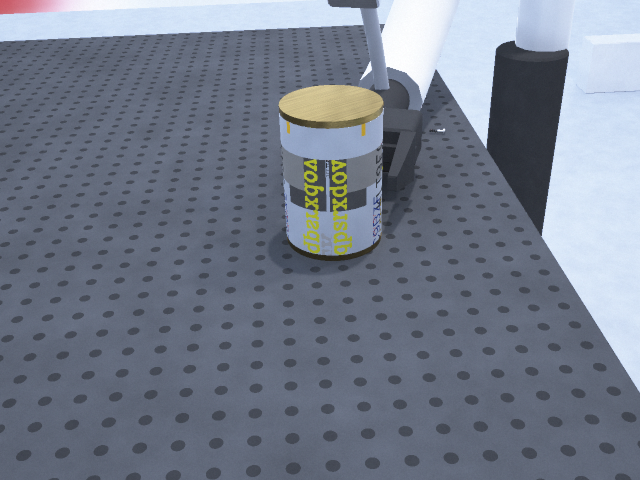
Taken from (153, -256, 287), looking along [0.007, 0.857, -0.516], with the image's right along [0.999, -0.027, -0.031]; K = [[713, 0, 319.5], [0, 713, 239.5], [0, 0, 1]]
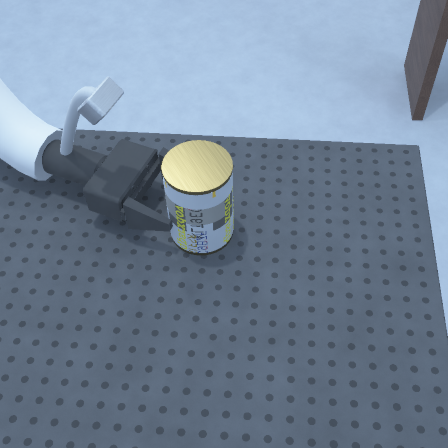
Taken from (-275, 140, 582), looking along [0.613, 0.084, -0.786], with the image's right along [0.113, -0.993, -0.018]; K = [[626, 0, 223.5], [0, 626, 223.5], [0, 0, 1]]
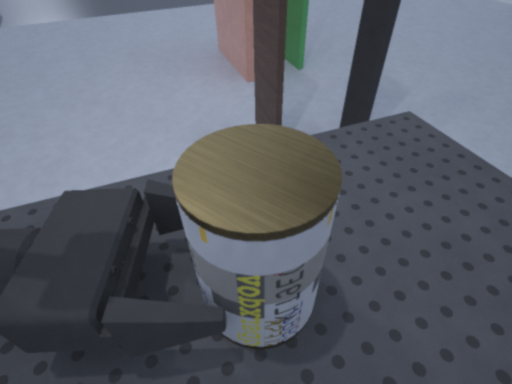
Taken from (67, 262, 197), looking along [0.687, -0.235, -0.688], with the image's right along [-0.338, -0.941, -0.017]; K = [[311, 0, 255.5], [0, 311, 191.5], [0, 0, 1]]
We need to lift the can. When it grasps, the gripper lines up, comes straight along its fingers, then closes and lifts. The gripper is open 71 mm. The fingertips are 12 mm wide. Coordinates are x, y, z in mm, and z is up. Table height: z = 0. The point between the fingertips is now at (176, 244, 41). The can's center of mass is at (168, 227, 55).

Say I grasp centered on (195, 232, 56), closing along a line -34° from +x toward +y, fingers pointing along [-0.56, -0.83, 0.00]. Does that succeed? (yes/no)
no
